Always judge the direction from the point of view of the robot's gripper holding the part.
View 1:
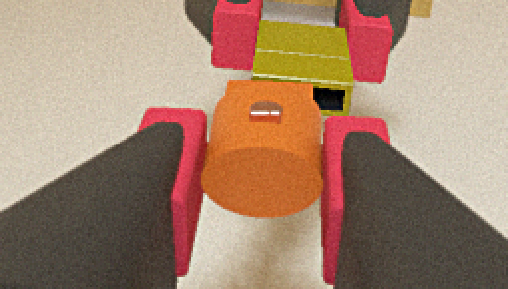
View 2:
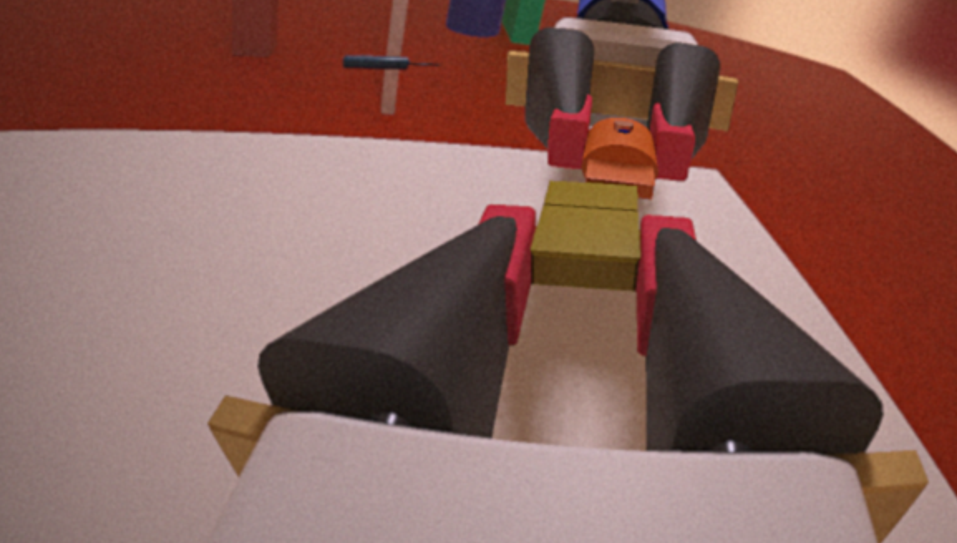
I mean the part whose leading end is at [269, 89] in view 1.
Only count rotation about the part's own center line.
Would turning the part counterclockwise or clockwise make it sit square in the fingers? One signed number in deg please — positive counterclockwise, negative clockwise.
0
